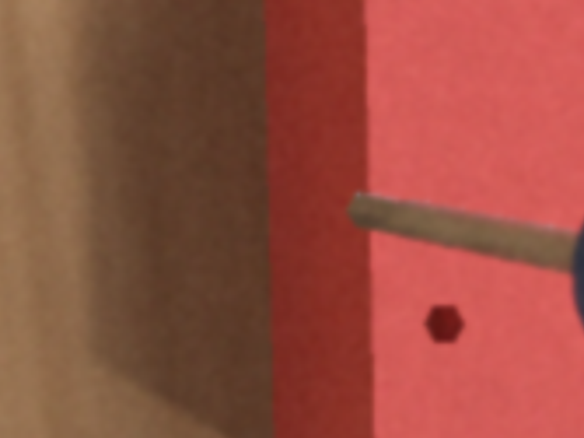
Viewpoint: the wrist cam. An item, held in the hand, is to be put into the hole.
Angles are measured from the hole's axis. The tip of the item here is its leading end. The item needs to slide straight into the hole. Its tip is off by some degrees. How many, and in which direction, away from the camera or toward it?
2 degrees, away from the camera.
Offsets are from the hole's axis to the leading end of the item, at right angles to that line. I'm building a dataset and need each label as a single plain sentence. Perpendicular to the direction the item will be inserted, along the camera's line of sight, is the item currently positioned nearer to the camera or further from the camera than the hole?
It is positioned nearer to the camera.
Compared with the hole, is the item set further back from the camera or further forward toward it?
Further forward
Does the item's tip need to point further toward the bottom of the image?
Yes
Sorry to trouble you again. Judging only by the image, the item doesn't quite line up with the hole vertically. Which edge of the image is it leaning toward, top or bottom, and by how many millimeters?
Top, 11.5 mm
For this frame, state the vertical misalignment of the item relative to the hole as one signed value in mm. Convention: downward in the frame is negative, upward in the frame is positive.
+11.5 mm
